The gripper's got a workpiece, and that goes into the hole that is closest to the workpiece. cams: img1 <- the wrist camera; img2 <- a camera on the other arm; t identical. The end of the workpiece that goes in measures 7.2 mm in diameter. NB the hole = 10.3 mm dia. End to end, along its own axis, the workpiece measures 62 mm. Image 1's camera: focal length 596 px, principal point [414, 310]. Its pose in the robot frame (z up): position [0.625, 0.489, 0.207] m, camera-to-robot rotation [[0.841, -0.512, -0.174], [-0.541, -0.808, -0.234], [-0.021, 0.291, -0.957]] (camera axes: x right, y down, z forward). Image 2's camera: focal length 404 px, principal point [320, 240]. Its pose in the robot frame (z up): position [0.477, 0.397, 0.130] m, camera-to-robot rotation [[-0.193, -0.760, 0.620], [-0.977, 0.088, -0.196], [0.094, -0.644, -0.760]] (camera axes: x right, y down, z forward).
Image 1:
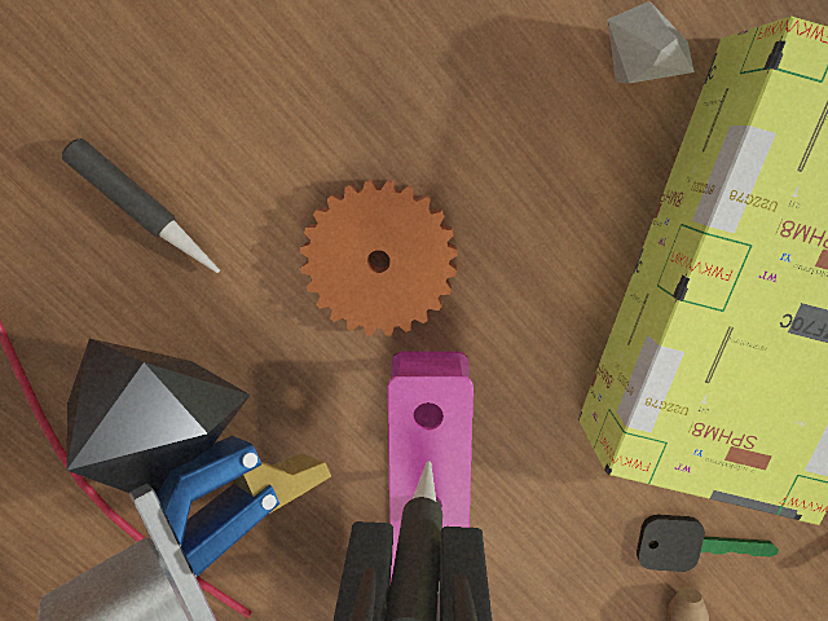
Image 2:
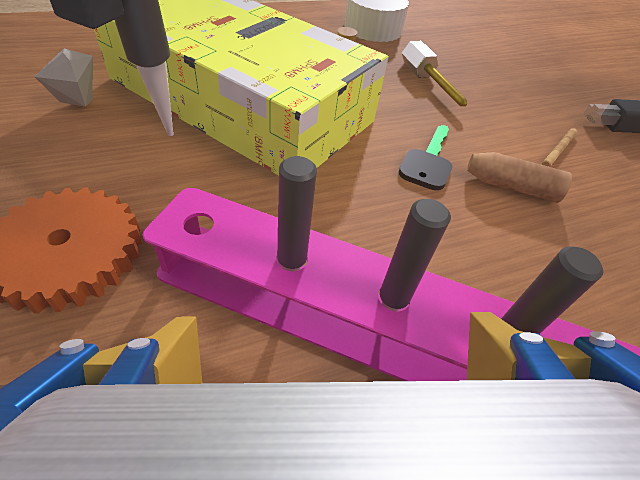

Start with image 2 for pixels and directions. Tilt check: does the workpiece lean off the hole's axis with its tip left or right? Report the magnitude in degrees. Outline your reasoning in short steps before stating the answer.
Tip at [170, 134]
30 mm back along its center line: [140, 25]
If it were straight, that would be at [145, 21]
The difference has a component of 5.9 px left
At about 4.78 px/mm, that's 5.9 / 4.78 = 1.2 mm
Its rear end leans asin(1.2 / 30) = 2° that way, so its tip points right
So: right, 2°
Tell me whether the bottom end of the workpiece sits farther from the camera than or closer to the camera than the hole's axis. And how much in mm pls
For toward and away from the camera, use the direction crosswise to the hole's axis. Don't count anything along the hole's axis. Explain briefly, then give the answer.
Image 2: tip at [170, 134], hole at [198, 223]
Image 1: tip at [428, 463], hole at [428, 416]
Let g be the gap along the axis, d the offset away from image 2's camera, and s the offset to the right in image 2
s ≈ -2.6 mm
In image 2 it looks 25.8 mm out along the axis: 0.68 g + 0.73 d + 0.01 s = 25.8
In image 1 it looks 13.0 mm out along the axis: 0.45 g - 0.58 d + 0.68 s = 13.0
Solving: g = 35.6 mm, d = 2.2 mm
So: farther, 2.2 mm
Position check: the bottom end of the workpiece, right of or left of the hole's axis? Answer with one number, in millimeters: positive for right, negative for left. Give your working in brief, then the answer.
Tip at [170, 134], hole at [198, 223]
Gap along the axis ≈ 35.3 mm
Pushed straight in, it lands at [189, 220]
Its miss has a component of 7.9 px left
Scale that way ≈ 3.01 px/mm
Offset = 7.9 / 3.01 = 2.6 mm
So: -2.6
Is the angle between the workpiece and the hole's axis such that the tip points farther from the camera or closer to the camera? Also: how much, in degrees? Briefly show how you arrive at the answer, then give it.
If it were straight, the workpiece would be seen about 55° from end-on
It's seen about 53° from end-on
Its rear end leans 55 - 53 = 2° closer to the camera, so its tip points farther from the camera
So: farther, 2°
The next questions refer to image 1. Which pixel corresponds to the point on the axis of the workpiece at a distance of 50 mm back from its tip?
[413, 596]
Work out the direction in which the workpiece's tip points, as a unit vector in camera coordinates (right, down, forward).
[0.08, -0.29, 0.95]
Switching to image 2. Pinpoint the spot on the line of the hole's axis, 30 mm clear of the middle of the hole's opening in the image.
[184, 153]
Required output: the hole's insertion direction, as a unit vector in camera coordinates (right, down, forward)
[-0.09, 0.64, 0.76]
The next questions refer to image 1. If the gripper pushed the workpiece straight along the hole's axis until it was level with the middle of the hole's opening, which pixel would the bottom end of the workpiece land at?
[428, 407]
